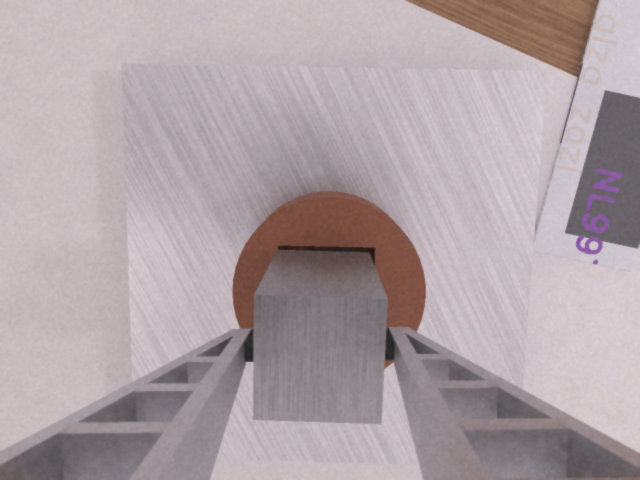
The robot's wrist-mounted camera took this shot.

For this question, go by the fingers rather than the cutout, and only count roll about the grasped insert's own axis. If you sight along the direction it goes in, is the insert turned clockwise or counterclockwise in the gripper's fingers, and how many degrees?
Clockwise, 3 degrees
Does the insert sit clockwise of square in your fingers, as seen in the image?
Yes
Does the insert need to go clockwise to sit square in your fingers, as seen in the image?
No
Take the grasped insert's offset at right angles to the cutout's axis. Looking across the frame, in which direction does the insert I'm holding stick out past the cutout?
To the left.
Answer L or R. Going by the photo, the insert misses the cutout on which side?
L
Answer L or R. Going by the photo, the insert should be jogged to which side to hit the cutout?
R
